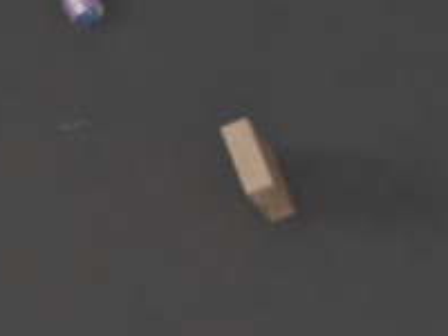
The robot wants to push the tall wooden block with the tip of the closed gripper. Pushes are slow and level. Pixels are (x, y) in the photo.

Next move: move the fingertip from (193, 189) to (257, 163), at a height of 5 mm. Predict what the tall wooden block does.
It slides, and turns clockwise by about 35° (seen from above).
